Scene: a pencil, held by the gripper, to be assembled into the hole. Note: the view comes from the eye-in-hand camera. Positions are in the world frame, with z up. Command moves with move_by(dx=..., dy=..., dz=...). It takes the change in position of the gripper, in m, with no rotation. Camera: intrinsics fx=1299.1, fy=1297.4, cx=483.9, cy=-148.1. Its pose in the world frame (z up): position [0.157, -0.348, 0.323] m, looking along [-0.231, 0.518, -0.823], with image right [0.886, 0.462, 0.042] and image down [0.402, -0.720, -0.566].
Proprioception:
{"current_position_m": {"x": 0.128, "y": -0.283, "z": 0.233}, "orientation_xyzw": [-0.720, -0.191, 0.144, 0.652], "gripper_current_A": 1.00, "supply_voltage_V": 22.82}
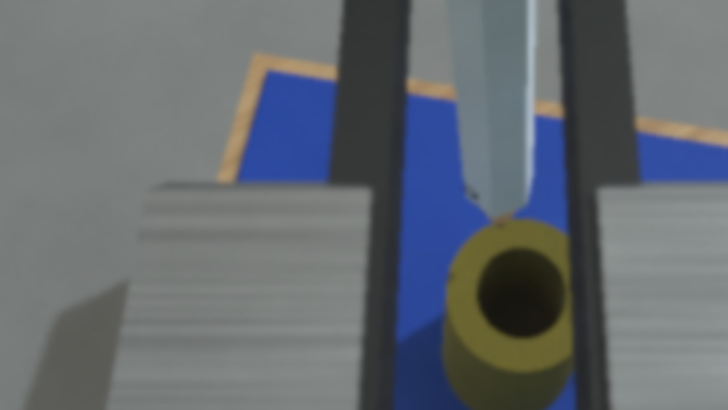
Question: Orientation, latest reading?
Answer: [-0.720, -0.191, 0.144, 0.652]
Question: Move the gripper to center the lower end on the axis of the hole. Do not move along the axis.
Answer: move_by(dx=0.006, dy=-0.004, dz=0.000)
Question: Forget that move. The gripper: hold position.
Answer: move_by(dx=0.000, dy=0.000, dz=0.000)
